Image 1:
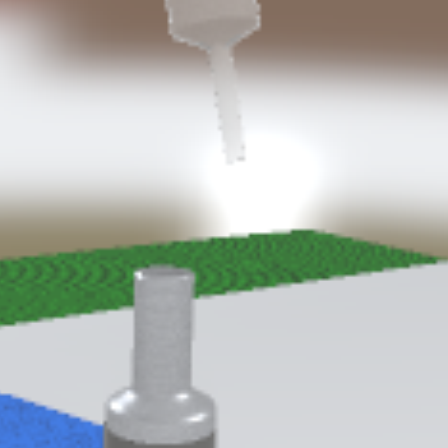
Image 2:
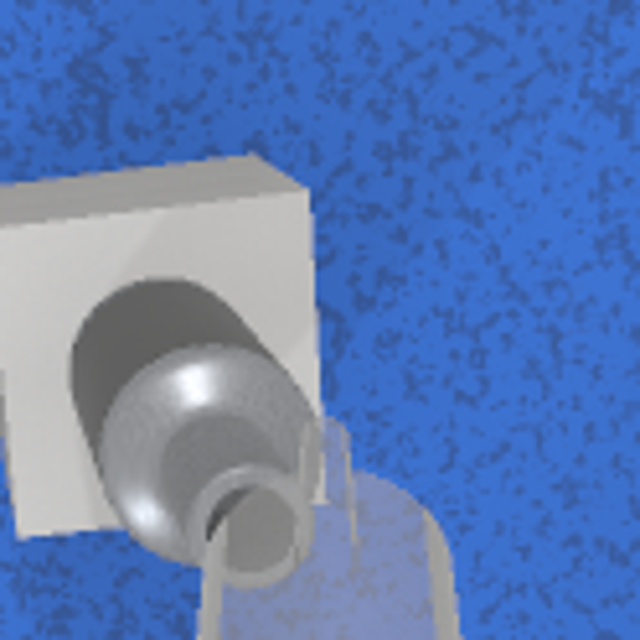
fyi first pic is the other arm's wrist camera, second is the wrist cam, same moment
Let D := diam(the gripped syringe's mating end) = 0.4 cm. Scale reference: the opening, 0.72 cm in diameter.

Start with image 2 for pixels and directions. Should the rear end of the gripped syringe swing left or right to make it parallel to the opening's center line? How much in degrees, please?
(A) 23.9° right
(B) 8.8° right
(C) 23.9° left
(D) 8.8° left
B
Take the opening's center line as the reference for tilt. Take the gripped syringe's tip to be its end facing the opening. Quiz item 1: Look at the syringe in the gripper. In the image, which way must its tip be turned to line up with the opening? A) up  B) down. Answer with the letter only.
B
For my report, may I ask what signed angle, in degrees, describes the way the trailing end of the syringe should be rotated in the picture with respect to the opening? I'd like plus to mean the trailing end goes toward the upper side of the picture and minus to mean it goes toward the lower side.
+10.9°
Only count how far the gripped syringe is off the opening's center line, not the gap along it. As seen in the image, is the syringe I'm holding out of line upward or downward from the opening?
upward
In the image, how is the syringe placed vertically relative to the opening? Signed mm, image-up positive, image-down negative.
+11.8 mm
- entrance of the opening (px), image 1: [164, 272]
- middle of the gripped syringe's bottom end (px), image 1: [236, 160]
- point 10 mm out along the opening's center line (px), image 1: [165, 213]
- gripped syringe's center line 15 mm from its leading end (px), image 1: [222, 71]
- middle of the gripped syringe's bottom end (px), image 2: [324, 437]
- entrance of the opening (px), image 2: [251, 529]
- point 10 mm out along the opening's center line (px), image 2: [270, 562]
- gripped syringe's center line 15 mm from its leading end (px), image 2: [325, 529]
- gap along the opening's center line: 19.6 mm
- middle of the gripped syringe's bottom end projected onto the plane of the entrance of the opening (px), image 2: [280, 383]
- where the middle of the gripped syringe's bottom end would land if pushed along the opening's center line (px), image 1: [232, 277]
